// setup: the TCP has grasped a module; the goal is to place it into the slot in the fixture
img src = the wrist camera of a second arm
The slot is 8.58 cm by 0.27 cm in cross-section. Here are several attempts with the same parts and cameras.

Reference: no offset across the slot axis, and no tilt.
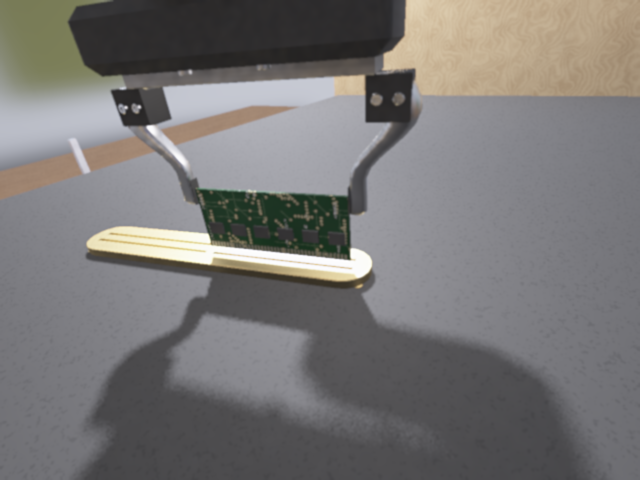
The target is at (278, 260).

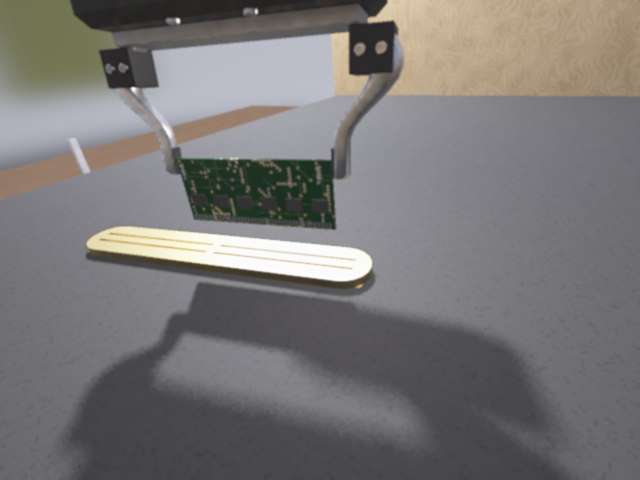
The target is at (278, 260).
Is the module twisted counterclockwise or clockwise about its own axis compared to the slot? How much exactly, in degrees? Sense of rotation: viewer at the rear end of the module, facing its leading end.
1° counterclockwise
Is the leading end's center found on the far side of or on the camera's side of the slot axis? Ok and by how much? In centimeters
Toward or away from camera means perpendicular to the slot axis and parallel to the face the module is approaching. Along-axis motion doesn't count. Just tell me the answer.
0.7 cm to the far side
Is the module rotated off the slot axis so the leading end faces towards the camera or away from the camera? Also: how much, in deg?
0°
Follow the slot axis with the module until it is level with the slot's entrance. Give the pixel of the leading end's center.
(266, 255)
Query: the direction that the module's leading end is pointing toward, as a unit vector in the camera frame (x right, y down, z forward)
[0.08, 0.86, 0.50]
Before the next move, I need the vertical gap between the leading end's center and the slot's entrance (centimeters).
2.1

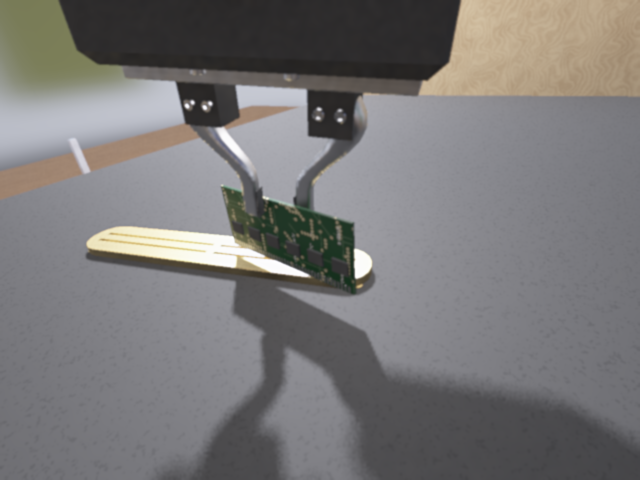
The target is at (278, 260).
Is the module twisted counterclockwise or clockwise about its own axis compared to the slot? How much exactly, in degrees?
21° clockwise
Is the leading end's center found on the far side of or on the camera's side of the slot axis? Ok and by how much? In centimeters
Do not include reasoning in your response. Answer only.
1.5 cm to the camera's side
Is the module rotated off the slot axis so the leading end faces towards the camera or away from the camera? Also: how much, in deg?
0°
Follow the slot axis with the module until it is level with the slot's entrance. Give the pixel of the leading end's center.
(288, 274)
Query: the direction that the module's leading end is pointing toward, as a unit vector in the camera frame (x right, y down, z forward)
[0.08, 0.86, 0.50]
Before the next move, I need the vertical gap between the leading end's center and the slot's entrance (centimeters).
0.6

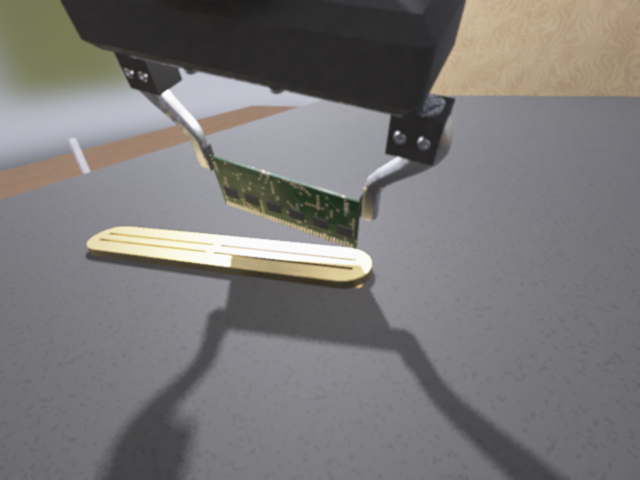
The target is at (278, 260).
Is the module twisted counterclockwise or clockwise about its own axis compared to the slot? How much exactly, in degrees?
9° clockwise
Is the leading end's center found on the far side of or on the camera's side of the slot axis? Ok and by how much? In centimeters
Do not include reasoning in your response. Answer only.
1.2 cm to the far side
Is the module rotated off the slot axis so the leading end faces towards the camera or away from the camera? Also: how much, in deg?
22° away
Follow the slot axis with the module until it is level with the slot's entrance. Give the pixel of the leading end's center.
(290, 247)
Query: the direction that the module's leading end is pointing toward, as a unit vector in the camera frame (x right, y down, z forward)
[0.03, 0.62, 0.79]
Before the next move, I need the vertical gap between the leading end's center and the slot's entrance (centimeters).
1.5

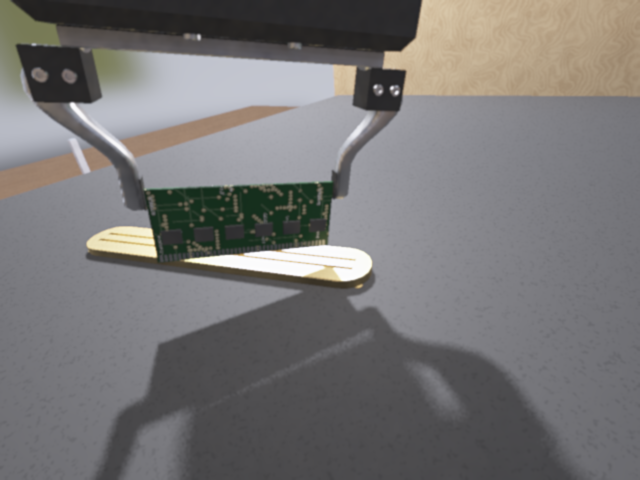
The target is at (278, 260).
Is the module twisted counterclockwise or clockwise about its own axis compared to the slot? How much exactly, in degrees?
35° counterclockwise
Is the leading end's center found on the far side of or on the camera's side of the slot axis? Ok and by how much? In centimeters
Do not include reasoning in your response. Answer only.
1.0 cm to the camera's side
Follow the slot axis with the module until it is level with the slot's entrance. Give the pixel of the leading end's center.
(253, 275)
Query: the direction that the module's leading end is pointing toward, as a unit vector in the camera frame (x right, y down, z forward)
[-0.07, 0.88, 0.48]
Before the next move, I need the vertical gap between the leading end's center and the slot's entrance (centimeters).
1.4

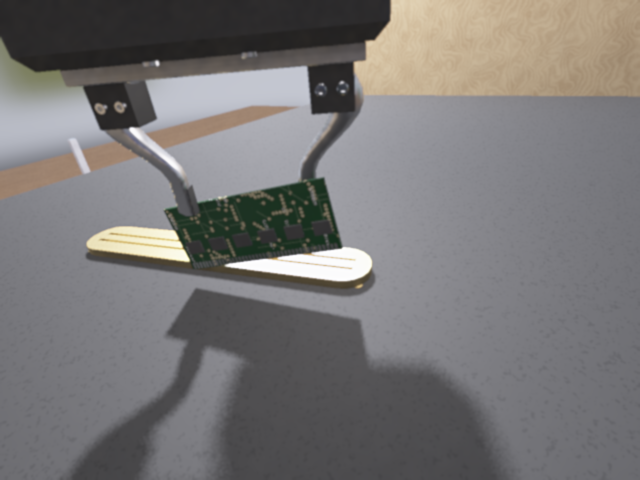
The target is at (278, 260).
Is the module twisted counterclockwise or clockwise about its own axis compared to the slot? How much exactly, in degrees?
7° counterclockwise
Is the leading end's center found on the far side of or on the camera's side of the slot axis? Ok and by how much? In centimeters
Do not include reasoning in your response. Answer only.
1.2 cm to the camera's side
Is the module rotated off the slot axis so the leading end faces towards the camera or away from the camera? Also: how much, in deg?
6° towards
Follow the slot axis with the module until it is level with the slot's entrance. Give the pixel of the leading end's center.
(266, 275)
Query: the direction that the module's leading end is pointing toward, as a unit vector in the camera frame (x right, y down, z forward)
[0.26, 0.86, 0.43]
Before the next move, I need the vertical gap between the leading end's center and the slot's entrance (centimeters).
1.0

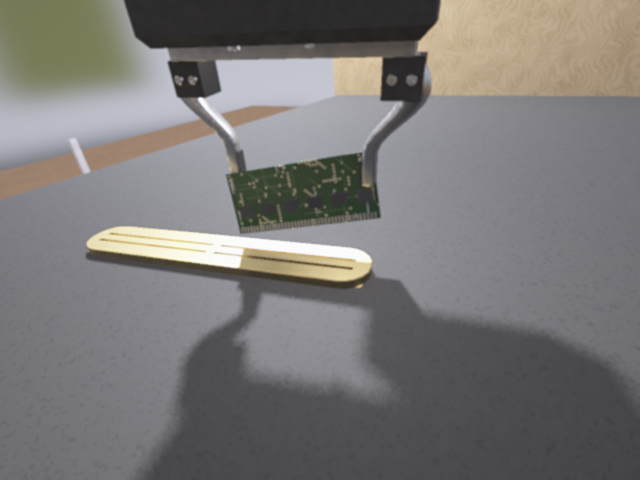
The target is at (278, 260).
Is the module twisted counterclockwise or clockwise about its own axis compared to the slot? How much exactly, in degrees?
6° counterclockwise
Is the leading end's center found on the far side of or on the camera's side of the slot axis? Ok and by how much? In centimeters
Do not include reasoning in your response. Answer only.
1.1 cm to the far side
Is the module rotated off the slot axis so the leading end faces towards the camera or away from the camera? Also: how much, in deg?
15° towards
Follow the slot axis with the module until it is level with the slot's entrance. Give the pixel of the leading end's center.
(309, 245)
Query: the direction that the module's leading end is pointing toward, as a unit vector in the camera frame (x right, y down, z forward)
[0.17, 0.95, 0.27]
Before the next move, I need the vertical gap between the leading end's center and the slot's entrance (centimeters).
1.3

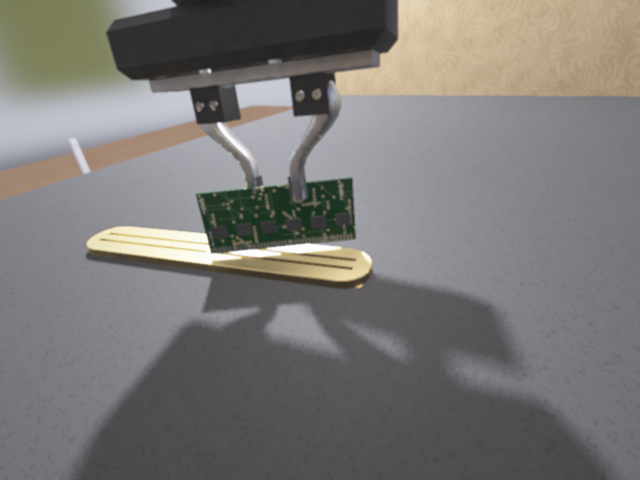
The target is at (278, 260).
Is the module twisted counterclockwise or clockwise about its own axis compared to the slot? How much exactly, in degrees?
21° counterclockwise
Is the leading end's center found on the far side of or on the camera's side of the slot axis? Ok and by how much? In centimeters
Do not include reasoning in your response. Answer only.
0.8 cm to the far side
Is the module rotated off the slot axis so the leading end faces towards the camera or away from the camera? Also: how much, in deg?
7° towards
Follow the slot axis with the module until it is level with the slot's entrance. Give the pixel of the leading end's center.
(284, 251)
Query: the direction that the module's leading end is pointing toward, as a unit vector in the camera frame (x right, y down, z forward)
[0.09, 0.91, 0.40]
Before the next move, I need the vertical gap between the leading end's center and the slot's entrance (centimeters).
0.3
